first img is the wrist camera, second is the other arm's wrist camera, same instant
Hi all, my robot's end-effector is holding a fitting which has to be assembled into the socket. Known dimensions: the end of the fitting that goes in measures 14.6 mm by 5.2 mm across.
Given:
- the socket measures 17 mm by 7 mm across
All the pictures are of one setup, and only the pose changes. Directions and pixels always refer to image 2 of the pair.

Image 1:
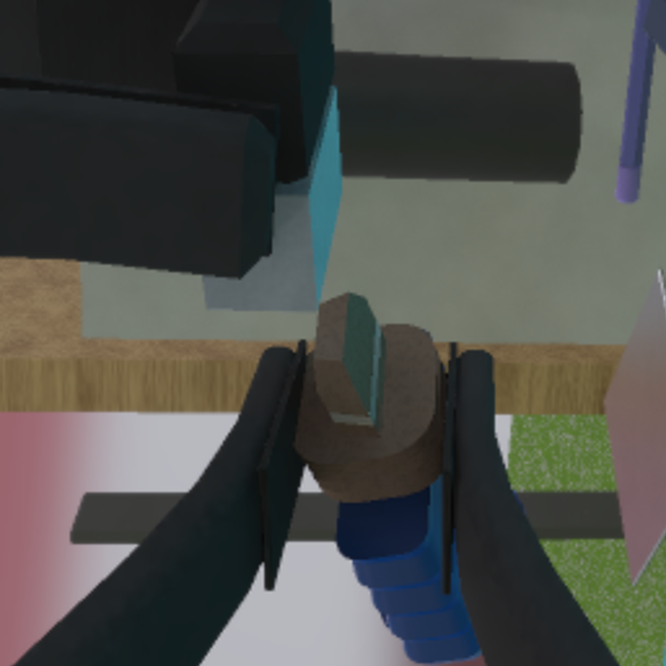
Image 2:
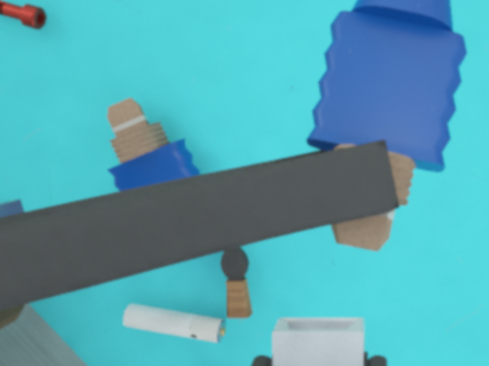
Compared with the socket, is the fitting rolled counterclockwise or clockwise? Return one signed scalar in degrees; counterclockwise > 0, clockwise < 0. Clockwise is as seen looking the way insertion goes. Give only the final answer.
0.0
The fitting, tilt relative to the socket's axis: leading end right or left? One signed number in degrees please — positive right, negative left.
-12.1
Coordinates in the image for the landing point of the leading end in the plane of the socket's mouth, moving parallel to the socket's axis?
(357,319)
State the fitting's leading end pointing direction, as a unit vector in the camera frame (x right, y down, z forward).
[-0.19, 0.98, -0.09]

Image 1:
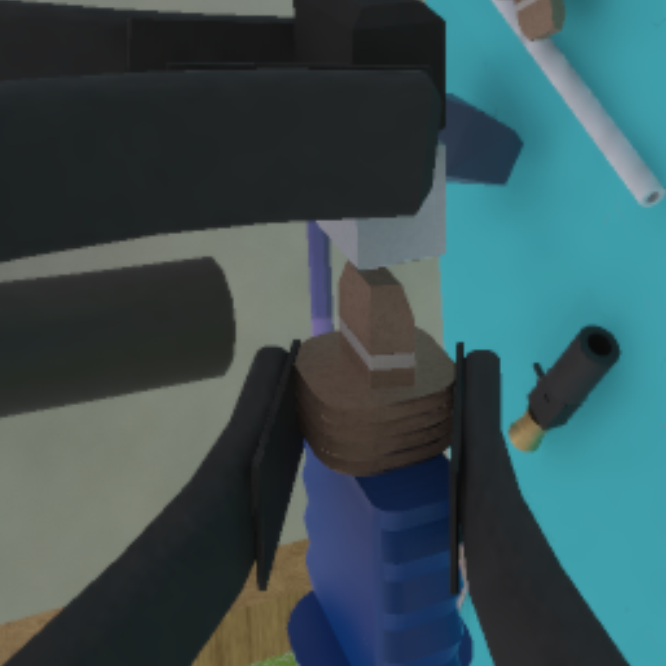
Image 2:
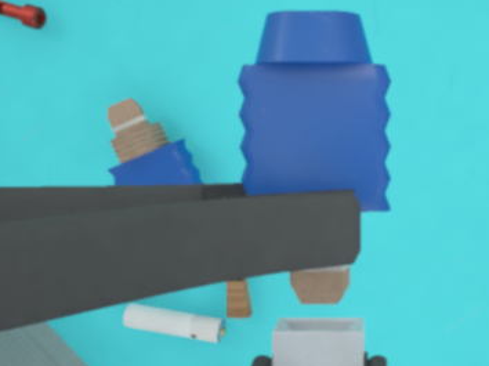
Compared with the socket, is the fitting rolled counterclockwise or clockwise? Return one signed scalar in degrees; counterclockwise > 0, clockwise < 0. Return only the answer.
0.0
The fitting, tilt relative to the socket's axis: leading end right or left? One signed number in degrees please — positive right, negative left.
+0.1
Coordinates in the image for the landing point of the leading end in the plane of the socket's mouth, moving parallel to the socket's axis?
(319,323)
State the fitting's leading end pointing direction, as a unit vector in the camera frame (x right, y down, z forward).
[0.00, 0.99, 0.16]

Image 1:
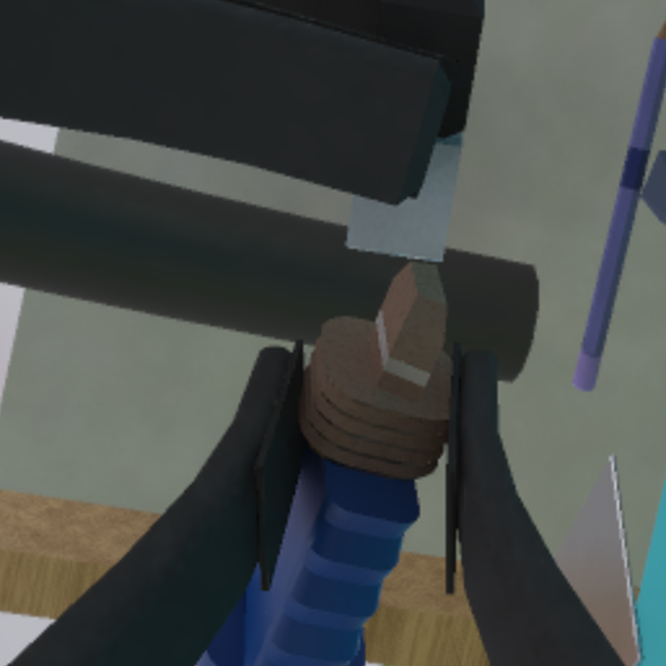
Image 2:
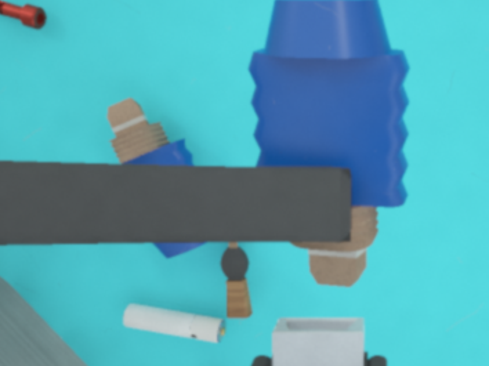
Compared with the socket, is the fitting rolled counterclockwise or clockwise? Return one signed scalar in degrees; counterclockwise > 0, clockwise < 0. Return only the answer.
-10.5
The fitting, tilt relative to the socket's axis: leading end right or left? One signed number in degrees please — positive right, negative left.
+1.2
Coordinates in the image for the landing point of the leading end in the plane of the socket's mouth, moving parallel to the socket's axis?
(336,317)
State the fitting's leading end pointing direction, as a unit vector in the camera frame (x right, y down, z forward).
[0.00, 0.93, 0.37]

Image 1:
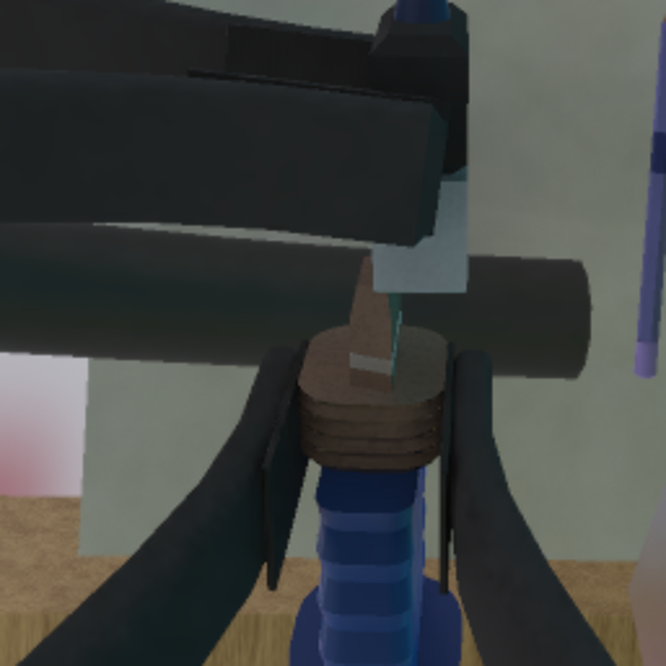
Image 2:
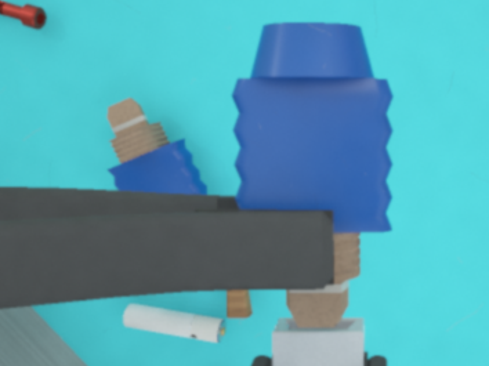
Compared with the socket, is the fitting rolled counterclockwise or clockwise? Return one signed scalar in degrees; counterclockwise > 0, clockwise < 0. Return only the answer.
+1.1
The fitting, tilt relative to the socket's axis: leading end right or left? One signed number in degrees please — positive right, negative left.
-0.1
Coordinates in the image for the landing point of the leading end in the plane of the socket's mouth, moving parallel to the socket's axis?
(317,332)
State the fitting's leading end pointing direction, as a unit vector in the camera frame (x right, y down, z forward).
[0.00, 0.98, 0.17]
